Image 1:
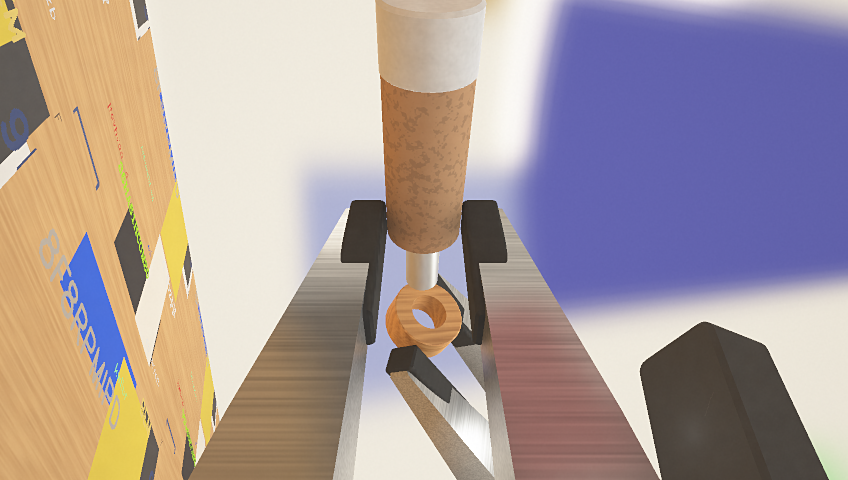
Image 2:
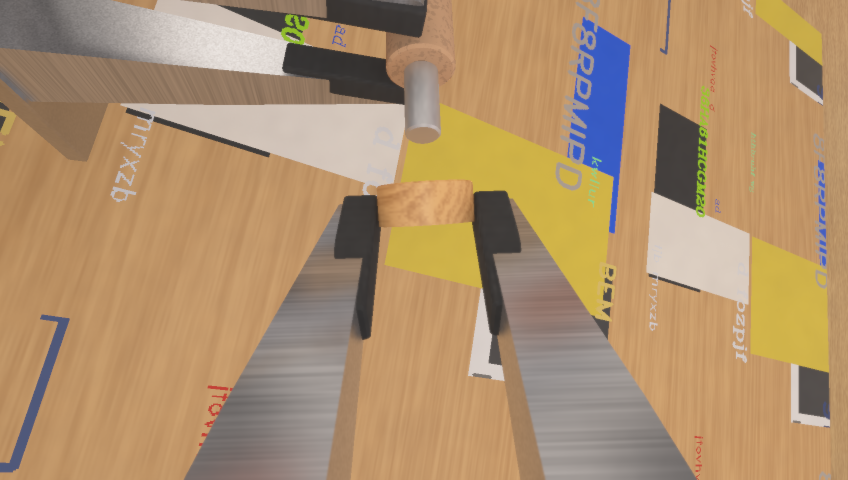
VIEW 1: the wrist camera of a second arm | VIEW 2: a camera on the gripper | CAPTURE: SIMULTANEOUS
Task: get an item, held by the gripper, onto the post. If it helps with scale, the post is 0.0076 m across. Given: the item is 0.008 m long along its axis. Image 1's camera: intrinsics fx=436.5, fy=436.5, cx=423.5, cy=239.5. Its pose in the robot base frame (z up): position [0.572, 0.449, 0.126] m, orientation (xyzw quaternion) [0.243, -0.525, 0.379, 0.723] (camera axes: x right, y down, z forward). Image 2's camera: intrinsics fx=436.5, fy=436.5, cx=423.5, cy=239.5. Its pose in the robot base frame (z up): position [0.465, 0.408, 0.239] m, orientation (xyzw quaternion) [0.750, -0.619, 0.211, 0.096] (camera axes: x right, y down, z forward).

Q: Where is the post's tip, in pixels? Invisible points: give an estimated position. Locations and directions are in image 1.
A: (421, 279)

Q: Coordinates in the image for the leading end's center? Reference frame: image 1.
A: (429, 311)

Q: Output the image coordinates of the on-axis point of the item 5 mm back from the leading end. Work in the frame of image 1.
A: (422, 320)

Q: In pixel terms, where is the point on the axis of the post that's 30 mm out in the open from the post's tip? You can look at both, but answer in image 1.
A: (419, 346)

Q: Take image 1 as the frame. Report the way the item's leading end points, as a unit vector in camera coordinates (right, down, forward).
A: [0.38, -0.59, -0.71]

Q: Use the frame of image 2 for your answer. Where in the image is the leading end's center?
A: (424, 183)

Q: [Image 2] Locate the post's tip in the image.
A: (423, 135)

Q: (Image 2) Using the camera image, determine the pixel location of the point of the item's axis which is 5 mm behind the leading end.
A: (426, 209)

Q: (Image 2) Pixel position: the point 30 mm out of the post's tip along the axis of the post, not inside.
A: (427, 275)

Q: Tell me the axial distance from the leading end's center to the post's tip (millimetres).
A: 12.2

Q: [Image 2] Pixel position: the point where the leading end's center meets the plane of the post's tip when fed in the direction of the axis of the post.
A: (422, 129)

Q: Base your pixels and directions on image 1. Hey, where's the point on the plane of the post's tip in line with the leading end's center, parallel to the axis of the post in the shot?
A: (431, 281)

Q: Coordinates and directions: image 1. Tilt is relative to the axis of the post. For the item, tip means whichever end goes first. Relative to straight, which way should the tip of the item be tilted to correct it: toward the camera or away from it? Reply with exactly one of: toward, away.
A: away

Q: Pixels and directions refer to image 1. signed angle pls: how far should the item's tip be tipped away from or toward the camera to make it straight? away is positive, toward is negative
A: +5.2°

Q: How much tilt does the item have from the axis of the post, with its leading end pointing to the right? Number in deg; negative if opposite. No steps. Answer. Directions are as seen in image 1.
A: 21.2

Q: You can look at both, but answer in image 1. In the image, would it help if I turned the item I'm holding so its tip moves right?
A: No

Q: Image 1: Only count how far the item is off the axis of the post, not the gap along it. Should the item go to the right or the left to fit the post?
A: It should go to the left.

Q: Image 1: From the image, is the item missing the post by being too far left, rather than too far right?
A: No

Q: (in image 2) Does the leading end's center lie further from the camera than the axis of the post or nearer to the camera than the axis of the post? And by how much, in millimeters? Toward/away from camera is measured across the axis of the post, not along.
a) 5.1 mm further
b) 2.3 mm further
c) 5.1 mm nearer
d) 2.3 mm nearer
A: d

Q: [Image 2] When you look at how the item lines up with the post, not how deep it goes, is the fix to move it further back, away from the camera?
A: Yes
